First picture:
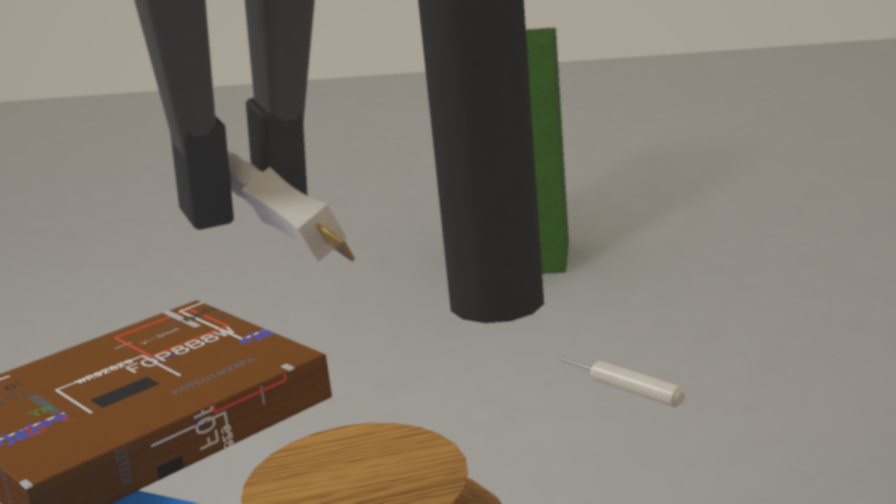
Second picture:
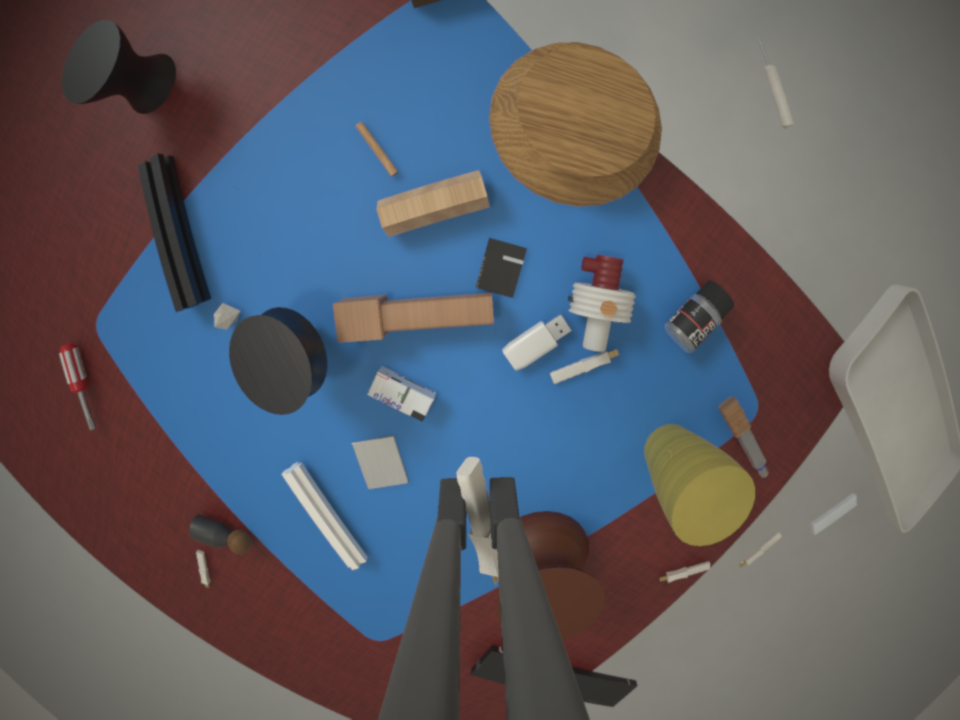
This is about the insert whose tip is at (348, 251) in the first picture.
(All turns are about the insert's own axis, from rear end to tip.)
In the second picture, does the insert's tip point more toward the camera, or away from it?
away
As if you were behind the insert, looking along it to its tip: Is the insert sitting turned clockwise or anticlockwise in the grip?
clockwise
